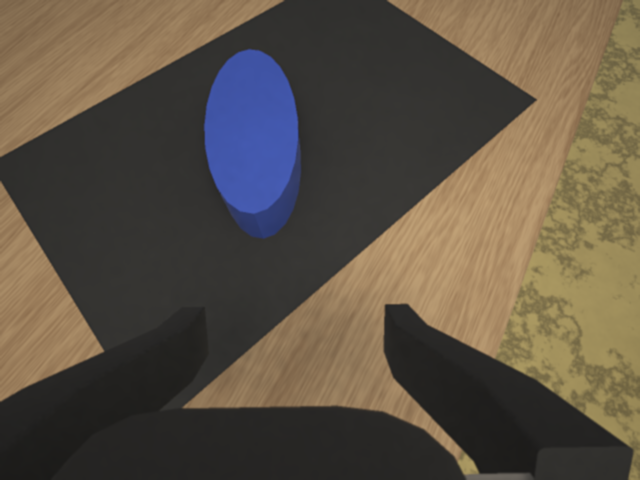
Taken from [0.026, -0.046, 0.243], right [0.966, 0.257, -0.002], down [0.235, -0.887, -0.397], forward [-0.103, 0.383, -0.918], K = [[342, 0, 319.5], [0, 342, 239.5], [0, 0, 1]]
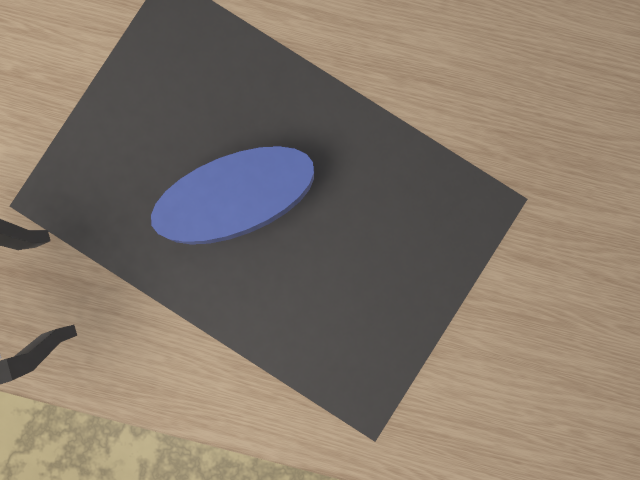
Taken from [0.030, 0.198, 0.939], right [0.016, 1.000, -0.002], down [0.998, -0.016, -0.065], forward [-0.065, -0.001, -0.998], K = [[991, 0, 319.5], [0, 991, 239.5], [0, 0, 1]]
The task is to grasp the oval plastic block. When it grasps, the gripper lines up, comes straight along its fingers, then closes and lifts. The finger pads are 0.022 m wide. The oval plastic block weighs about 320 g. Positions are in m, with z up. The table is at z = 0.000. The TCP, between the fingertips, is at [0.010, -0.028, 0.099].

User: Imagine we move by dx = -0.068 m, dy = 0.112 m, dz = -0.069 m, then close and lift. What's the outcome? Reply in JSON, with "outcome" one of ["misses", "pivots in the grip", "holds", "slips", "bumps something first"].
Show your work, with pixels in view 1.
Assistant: Open fingertips: [207, 172] and [305, 171]
Their height above the table: 0.030 m
Way in: clear.
The fingers overlap it by 0.021 m from their tips.
Width at the pads: 0.064 m
Once gripped, the pads press on it about 10° from head-on.
Weight: about 320 g
Center of mass: [256, 139]
The pads can hold that.
Answer: {"outcome": "holds"}
